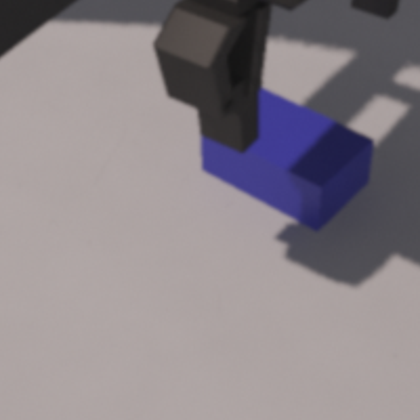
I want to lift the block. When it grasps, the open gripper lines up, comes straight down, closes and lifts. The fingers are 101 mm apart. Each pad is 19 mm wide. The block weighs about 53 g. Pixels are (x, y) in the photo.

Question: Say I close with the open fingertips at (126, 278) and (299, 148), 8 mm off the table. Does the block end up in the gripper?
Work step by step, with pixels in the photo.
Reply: Way in: a finger hits the block at (318, 128).
Answer: No.
